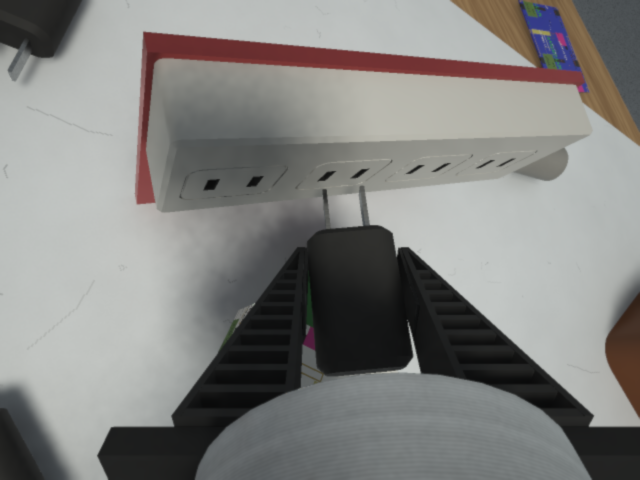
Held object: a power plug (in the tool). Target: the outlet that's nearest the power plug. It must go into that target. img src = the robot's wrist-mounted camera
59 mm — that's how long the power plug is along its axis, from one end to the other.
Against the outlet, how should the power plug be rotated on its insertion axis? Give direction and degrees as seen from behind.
Clockwise 25°
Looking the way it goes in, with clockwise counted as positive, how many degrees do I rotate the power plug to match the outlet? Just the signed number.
+25
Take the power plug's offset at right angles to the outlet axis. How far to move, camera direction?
7 mm toward the camera.
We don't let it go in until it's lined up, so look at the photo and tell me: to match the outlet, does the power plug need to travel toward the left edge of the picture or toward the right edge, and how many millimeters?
Toward the right edge, 2 mm
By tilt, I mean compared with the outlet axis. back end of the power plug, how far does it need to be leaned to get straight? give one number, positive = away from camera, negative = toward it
+14°
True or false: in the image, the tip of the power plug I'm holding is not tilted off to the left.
True
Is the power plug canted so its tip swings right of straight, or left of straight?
Right
